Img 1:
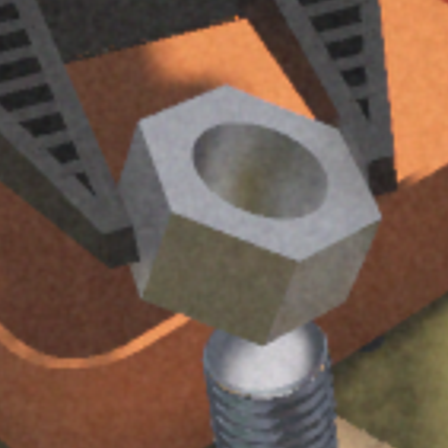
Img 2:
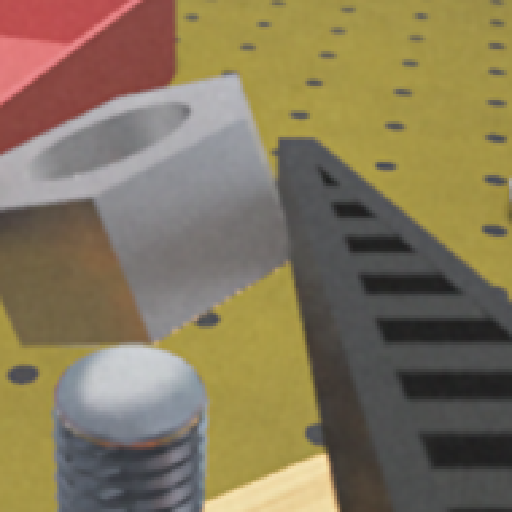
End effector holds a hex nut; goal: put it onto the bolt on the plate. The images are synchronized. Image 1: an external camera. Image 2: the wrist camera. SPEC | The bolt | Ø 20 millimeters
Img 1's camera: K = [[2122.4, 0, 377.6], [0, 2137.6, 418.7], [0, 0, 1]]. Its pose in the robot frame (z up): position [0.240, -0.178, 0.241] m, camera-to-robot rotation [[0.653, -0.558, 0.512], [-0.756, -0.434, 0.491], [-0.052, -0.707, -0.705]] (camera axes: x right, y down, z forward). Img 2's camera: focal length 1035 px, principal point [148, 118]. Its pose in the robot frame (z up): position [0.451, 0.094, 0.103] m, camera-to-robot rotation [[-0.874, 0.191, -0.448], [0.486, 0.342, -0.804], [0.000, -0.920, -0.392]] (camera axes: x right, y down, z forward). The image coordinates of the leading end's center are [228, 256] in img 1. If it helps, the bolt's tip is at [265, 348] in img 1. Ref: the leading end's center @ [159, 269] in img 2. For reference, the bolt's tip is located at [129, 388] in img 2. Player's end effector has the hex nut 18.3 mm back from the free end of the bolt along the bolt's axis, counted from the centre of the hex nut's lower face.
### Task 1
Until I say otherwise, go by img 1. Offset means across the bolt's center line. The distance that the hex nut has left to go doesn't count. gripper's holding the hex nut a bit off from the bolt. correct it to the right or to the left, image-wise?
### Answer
to the right
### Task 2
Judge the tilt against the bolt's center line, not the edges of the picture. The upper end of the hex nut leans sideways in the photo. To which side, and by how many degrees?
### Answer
Right, 21.6°
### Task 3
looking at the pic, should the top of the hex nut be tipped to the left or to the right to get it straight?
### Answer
left
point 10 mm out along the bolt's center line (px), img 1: [259, 299]
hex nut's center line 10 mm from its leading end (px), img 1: [247, 206]
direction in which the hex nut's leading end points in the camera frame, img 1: [-0.32, 0.67, 0.67]
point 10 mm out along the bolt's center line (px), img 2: [129, 322]
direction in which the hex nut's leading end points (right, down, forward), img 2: [0.35, 0.90, 0.25]
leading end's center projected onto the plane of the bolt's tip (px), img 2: [158, 396]
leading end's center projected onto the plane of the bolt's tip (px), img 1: [240, 348]
